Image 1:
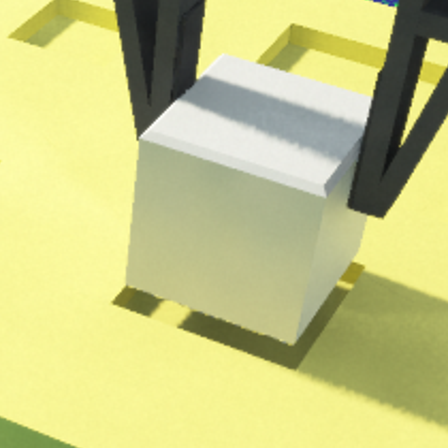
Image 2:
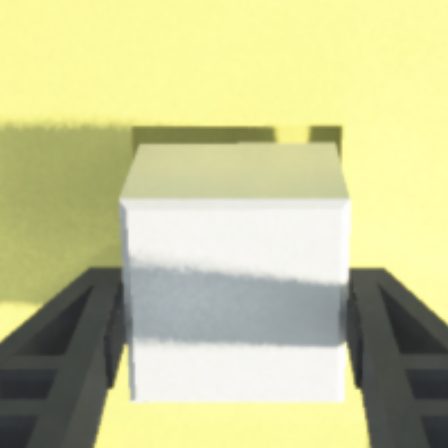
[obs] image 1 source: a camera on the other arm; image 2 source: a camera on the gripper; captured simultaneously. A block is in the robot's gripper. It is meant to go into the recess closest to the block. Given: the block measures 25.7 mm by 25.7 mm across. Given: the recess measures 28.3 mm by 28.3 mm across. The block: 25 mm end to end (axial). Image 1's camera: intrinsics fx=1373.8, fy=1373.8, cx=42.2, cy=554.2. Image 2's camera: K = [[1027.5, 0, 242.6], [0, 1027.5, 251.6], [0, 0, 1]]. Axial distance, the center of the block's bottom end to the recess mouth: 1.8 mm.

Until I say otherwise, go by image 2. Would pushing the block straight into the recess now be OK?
Yes. It's lined up and straight, so guide it straight in.

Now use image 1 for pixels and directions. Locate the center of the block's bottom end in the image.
[243, 272]

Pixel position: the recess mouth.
[240, 284]

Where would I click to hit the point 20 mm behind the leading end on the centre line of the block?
[265, 148]

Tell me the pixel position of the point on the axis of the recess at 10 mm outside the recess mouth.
[251, 225]

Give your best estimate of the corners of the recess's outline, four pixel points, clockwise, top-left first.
[193, 208], [366, 266], [295, 371], [110, 303]

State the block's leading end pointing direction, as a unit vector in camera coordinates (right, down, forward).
[-0.04, 0.68, 0.74]

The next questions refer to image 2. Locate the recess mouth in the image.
[237, 225]

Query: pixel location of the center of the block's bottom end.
[238, 232]

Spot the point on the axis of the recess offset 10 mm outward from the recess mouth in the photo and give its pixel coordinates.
[236, 251]

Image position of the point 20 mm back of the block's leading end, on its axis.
[236, 291]

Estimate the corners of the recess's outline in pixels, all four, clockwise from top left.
[131, 125], [343, 125], [337, 317], [140, 317]

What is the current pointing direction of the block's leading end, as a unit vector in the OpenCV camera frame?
[0.01, -0.37, 0.93]

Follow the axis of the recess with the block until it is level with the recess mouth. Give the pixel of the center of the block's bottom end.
[238, 227]

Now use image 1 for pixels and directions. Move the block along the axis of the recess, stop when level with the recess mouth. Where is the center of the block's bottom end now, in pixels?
[241, 282]

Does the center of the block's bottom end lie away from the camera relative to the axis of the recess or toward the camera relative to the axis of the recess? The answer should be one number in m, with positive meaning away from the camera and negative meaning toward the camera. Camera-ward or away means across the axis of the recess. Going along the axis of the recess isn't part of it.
0.0004
